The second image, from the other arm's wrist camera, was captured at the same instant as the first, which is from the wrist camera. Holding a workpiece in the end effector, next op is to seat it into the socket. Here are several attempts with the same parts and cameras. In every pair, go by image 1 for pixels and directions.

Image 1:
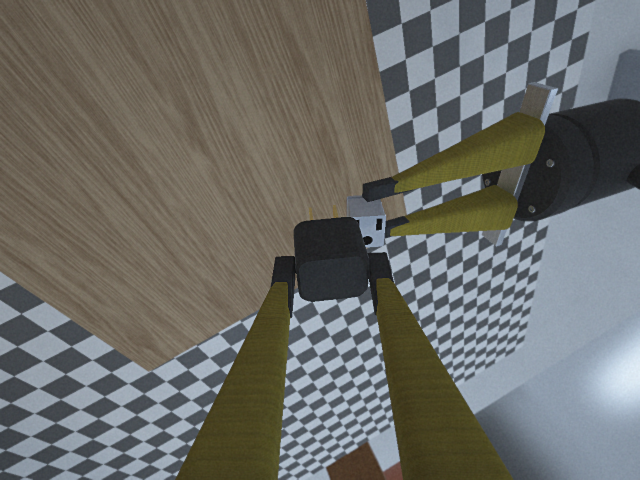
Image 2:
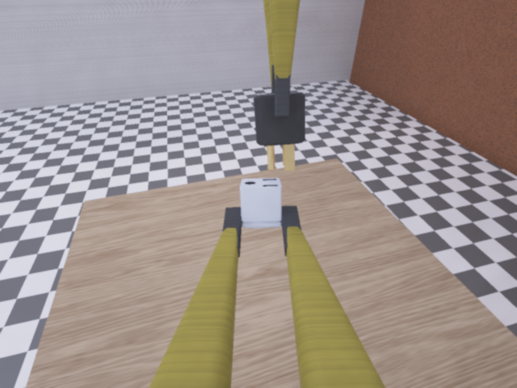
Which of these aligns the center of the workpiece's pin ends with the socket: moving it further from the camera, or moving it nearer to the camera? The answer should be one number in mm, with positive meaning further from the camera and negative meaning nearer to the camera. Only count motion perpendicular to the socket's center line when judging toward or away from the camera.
16
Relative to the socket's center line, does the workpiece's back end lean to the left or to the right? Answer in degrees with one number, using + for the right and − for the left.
3
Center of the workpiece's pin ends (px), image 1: (322, 218)
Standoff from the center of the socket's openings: 2 mm

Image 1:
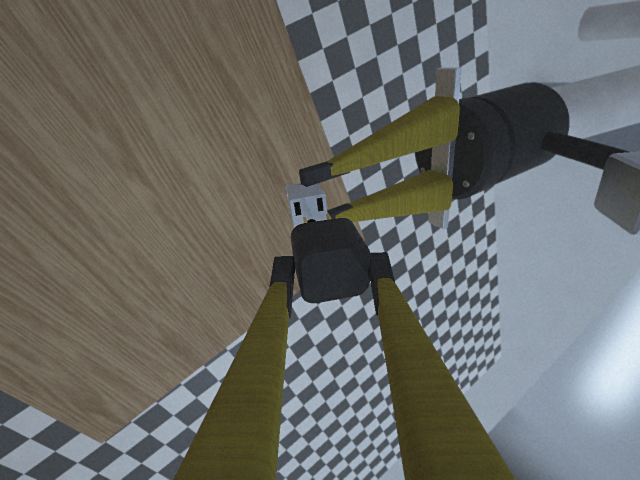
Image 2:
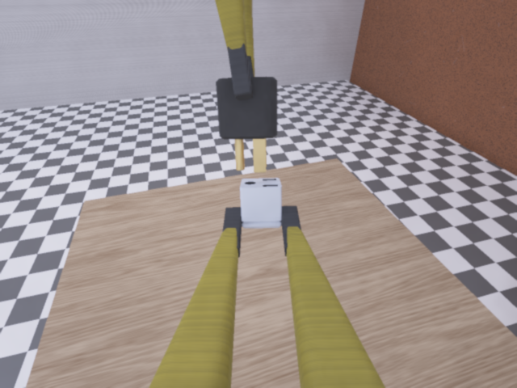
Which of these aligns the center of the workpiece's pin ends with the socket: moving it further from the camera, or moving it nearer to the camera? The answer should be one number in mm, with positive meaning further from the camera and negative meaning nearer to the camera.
-5
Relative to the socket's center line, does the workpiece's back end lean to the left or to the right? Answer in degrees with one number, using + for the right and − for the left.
0
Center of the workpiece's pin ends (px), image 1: (316, 228)
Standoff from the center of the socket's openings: 8 mm
